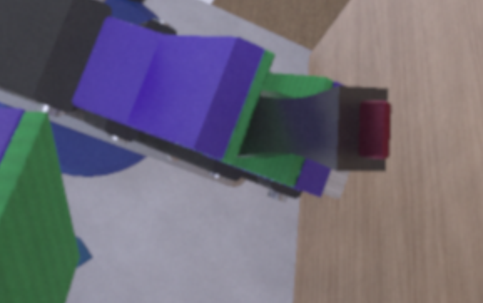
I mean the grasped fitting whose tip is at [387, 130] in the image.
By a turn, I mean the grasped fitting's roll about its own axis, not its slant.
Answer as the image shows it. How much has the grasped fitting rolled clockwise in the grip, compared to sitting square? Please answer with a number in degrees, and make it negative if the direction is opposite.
-19

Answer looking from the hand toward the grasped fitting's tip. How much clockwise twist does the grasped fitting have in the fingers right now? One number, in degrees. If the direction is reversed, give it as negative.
19
